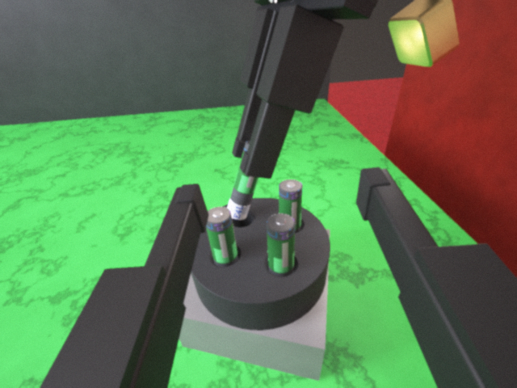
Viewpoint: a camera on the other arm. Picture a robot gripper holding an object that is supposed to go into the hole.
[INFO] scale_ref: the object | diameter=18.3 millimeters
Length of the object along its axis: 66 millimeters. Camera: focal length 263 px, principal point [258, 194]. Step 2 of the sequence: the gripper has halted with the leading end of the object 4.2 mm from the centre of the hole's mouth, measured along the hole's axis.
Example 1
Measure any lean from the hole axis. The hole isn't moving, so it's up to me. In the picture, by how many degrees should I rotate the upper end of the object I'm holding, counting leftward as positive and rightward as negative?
21°
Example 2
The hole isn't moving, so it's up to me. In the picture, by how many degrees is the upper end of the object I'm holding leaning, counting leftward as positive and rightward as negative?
-21°
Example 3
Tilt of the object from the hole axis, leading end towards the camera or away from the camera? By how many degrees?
towards, 5 degrees
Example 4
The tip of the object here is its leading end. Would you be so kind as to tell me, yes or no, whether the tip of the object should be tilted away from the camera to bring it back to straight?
Yes
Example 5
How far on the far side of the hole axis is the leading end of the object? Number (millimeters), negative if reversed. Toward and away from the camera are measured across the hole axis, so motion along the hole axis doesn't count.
2
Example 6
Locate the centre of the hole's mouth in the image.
[241, 218]
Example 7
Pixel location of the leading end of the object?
[236, 213]
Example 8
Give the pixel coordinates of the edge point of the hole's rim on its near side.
[242, 225]
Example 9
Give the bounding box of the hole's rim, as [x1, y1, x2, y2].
[230, 210, 253, 225]
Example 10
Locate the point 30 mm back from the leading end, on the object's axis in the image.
[245, 184]
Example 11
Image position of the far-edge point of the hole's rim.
[240, 210]
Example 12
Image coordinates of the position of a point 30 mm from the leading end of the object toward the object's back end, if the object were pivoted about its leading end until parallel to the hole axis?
[232, 185]
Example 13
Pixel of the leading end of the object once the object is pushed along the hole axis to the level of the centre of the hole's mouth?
[237, 217]
